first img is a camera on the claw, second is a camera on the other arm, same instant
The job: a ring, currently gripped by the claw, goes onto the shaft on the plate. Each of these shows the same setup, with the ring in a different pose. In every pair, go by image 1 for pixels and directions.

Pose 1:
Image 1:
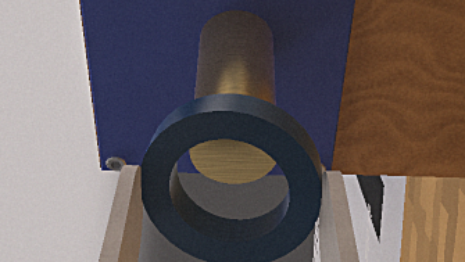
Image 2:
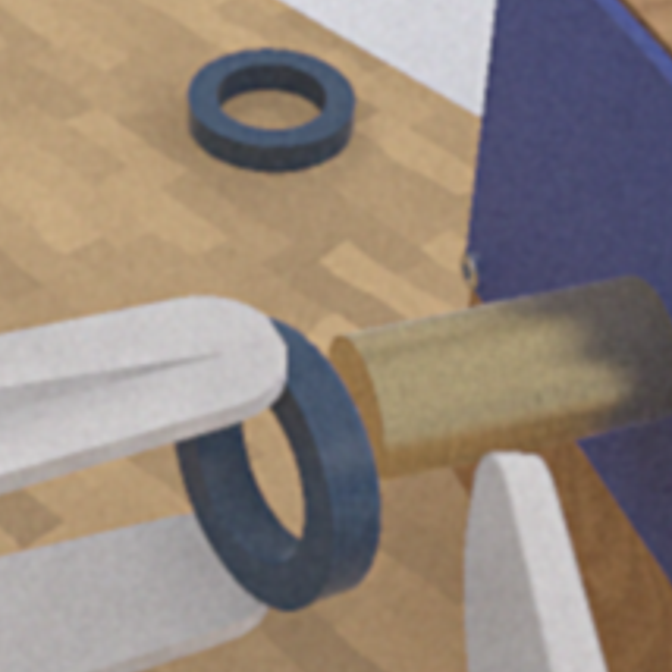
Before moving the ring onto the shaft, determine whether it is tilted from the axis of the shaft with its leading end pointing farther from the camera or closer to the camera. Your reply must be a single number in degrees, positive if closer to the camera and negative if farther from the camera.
-13.6
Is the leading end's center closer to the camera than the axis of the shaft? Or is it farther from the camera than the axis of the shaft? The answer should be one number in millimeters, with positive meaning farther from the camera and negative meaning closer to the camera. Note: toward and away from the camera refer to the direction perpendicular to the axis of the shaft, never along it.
-5.6
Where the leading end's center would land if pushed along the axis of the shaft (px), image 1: (234, 135)

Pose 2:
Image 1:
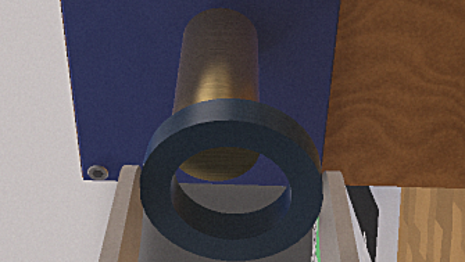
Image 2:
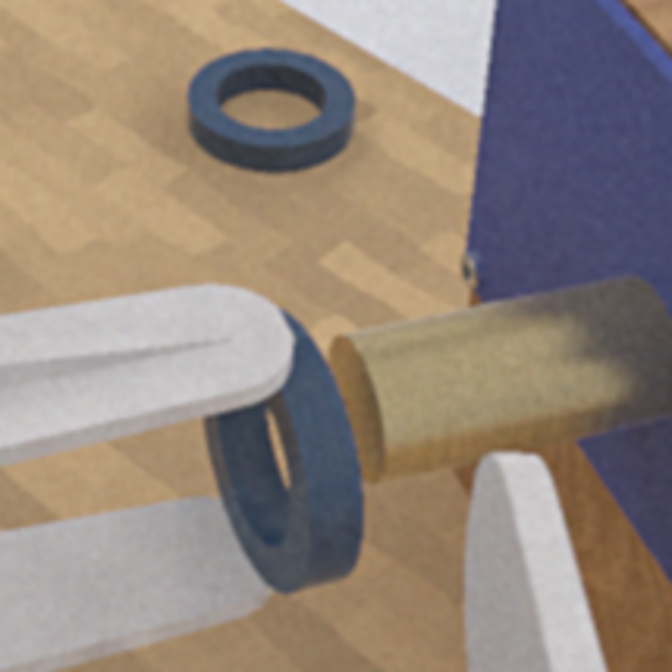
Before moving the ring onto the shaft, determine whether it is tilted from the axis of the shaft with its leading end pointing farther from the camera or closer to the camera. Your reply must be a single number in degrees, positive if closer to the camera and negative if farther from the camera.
-3.2
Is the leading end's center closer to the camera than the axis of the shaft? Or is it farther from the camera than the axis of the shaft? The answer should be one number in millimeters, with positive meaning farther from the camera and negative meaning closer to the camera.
-0.3
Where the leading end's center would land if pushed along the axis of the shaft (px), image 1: (232, 147)
